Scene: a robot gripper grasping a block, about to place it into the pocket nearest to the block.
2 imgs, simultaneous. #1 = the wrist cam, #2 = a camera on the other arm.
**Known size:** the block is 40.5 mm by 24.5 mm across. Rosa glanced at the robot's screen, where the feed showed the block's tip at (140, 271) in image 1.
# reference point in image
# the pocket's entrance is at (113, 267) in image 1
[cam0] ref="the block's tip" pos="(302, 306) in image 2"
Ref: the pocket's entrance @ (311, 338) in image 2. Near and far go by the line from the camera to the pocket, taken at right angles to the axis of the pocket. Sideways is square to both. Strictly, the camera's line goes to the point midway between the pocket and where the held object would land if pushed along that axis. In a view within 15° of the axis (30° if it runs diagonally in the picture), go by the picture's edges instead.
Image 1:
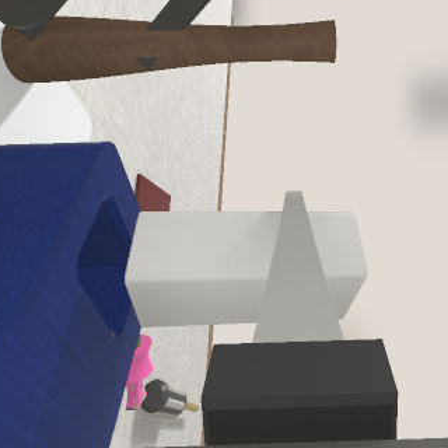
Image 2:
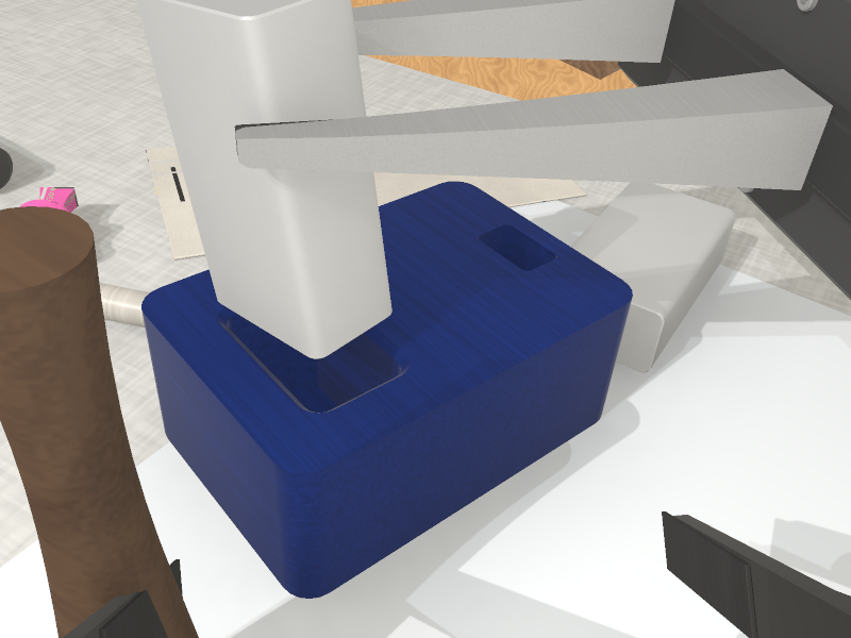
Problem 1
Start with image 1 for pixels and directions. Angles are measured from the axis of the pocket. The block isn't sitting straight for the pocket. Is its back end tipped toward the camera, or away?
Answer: Away

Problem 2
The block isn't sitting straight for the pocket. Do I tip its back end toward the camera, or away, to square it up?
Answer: Toward

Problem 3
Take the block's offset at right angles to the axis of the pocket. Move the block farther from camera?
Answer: No

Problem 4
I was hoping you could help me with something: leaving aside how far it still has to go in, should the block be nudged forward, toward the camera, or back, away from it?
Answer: forward

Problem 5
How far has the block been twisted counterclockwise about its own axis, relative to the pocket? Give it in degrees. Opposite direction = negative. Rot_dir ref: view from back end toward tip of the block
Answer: 6

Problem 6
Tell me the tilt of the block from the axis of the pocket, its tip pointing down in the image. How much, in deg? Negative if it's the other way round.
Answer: -1

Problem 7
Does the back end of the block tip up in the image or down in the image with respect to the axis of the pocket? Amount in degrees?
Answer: Down, 1°

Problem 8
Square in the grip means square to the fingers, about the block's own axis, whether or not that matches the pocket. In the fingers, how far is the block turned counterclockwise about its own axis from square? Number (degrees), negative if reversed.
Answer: 32

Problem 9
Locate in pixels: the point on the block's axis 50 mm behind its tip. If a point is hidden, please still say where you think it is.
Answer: (283, 268)

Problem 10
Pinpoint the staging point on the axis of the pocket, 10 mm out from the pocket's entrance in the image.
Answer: (143, 266)

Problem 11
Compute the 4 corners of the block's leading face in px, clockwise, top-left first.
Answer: (139, 210), (152, 265), (141, 328), (123, 280)

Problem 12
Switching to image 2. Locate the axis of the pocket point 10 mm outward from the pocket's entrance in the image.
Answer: (310, 306)

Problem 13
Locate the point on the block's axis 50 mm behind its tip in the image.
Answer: (262, 107)

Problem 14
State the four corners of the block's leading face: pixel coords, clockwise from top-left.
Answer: (215, 299), (290, 259), (394, 312), (317, 362)

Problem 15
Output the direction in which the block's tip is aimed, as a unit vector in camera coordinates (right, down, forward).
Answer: [0.09, 0.81, 0.58]

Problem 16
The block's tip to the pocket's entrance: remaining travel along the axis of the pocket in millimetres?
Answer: 8.0 mm

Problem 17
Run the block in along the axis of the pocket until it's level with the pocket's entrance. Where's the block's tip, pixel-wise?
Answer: (303, 331)

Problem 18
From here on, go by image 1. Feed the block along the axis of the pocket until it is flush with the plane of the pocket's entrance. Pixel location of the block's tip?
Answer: (116, 272)
